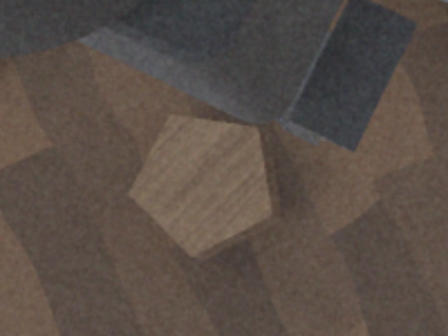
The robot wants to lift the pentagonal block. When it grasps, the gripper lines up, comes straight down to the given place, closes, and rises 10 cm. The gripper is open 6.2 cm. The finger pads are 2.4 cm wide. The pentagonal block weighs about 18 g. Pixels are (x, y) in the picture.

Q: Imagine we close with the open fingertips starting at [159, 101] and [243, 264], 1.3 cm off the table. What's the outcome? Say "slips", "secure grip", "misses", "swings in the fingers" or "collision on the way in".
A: secure grip
